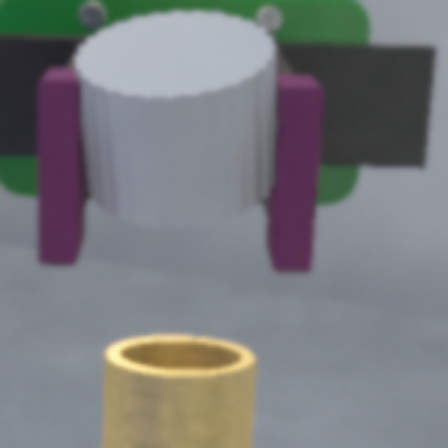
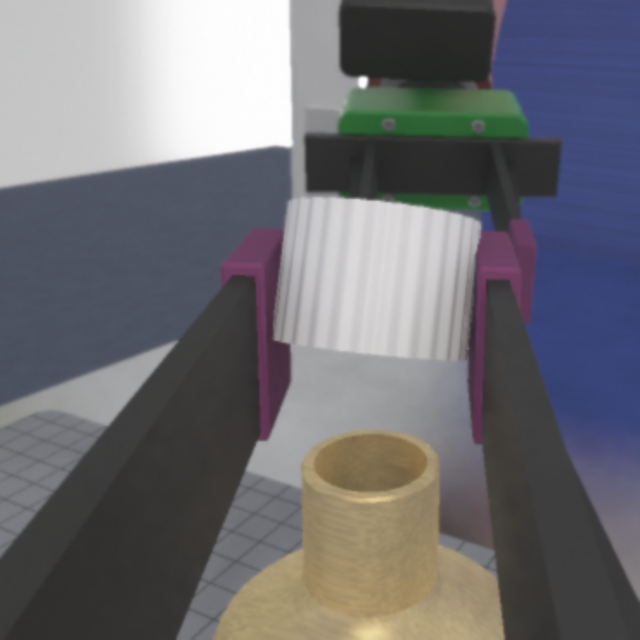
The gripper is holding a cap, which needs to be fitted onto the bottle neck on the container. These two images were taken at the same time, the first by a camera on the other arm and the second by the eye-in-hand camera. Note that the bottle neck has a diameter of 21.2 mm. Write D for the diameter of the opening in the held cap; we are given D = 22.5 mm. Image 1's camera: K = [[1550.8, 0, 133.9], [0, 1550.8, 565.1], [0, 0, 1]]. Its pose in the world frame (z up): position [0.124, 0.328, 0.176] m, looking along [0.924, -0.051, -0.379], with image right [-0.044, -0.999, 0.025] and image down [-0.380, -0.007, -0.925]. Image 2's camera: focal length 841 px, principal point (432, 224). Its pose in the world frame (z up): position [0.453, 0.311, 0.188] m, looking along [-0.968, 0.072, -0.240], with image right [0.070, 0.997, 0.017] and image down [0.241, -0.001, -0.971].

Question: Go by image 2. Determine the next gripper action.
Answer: Tilt the cap's tail end 6.7° left and 19.5° towards the camera, pivoting on its bottom. Shift the cap 10.0 mm away from the camera. Then guide it straight on.
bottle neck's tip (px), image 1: (180, 355)
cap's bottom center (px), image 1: (182, 179)
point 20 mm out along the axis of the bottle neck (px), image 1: (186, 210)
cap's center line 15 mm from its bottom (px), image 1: (176, 77)
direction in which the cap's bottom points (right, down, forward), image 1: [0.08, 0.74, 0.67]
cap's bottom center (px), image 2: (369, 348)
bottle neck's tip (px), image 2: (370, 461)
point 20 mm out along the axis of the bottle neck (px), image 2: (370, 339)
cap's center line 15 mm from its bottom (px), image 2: (382, 239)
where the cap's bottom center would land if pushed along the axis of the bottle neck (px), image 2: (369, 497)
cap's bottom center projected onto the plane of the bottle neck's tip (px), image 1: (176, 337)

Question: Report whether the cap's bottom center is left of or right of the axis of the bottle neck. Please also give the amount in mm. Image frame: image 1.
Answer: left, 0.7 mm

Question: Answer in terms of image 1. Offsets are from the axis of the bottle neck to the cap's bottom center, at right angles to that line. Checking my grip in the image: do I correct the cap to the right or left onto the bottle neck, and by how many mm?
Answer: Right, 0.7 mm
